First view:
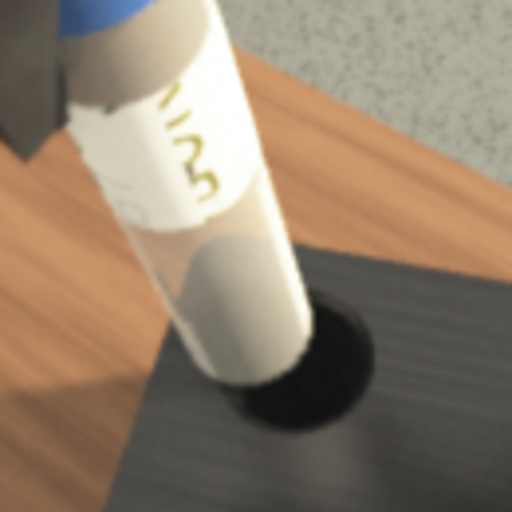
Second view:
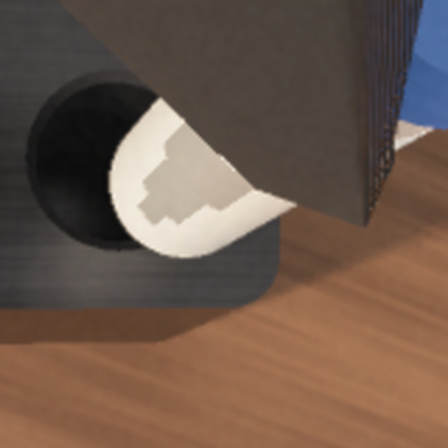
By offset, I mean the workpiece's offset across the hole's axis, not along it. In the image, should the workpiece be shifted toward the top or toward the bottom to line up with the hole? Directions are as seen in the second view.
Toward the top

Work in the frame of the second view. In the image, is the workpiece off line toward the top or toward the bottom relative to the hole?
Toward the bottom

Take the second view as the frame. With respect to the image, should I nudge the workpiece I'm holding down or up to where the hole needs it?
up

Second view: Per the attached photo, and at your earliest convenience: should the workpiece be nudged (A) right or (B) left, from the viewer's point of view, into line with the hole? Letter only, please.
B

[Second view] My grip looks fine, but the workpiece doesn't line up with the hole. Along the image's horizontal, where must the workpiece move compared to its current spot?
To the left of it.
